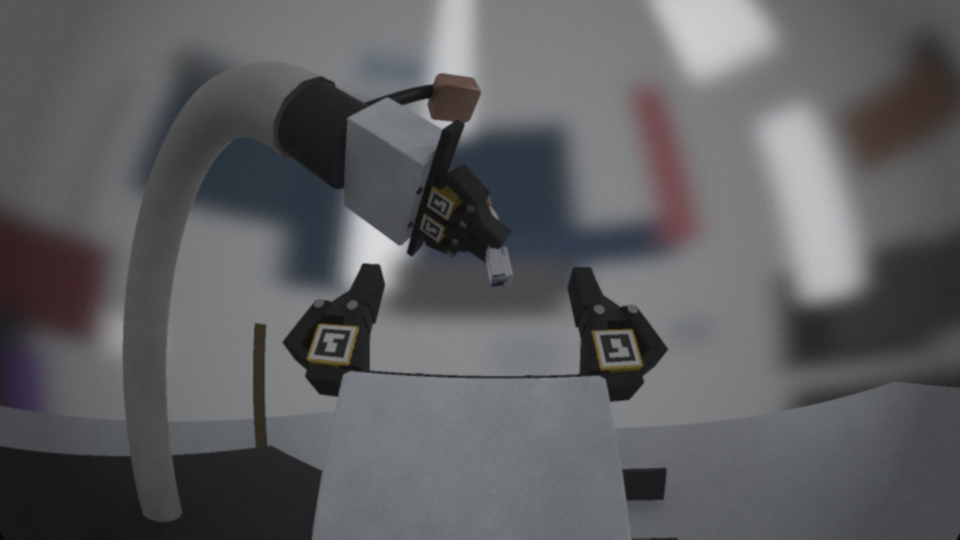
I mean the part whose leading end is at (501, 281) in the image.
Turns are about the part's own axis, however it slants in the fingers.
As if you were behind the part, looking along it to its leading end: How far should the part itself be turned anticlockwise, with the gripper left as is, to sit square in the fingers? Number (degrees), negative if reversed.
17
